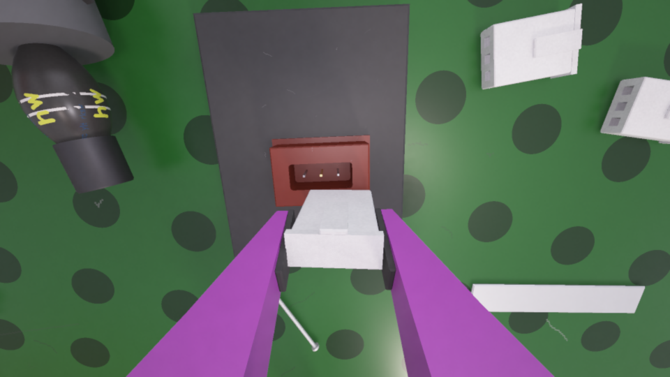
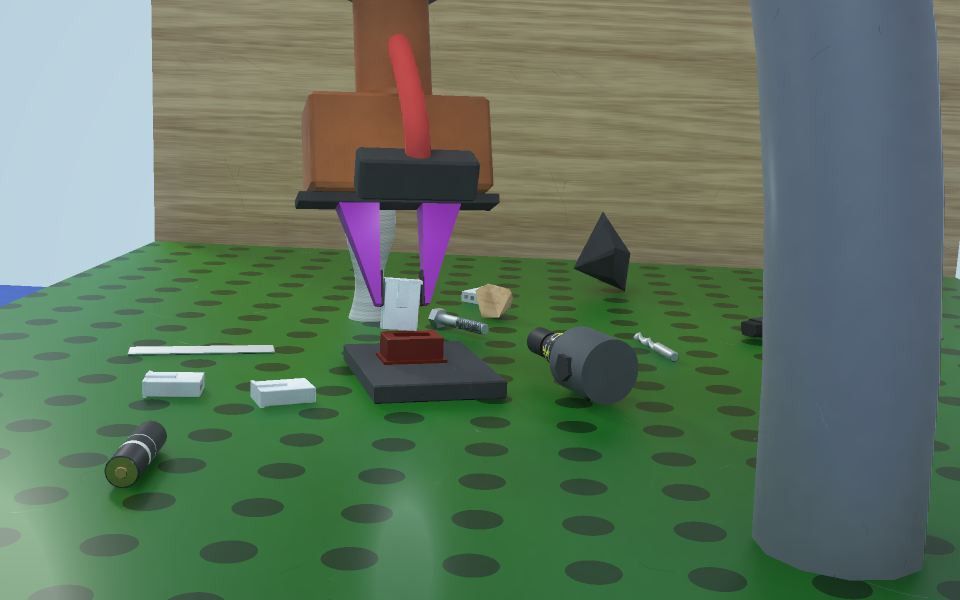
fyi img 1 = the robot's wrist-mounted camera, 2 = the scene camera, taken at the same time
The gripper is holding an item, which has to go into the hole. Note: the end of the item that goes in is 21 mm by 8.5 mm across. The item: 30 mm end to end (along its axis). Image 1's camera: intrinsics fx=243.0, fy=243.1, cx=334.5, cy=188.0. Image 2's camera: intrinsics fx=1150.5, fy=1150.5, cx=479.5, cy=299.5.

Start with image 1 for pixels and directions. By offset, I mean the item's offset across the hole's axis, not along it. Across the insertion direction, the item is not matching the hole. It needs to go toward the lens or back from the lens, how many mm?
Toward the lens, 8 mm.
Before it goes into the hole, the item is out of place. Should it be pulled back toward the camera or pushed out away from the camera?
Pulled back
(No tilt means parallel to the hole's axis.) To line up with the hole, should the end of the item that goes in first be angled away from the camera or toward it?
away
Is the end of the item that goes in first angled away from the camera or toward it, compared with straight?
toward
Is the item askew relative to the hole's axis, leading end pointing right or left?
right
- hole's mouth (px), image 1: [320, 176]
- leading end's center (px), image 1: [340, 201]
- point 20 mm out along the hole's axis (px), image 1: [317, 193]
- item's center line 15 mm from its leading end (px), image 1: [337, 221]
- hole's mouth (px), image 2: [411, 334]
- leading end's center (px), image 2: [398, 329]
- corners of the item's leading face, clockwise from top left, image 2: [379, 327], [414, 329], [417, 331], [382, 329]
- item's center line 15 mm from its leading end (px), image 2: [400, 304]
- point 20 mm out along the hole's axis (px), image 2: [412, 300]
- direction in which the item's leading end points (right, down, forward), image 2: [-0.09, 0.99, 0.09]
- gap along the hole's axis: 1 mm
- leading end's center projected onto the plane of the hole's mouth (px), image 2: [398, 331]
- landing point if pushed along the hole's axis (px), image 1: [340, 200]
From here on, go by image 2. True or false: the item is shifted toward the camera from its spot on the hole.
False
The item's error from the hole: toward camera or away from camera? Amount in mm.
Away from camera, 7 mm.
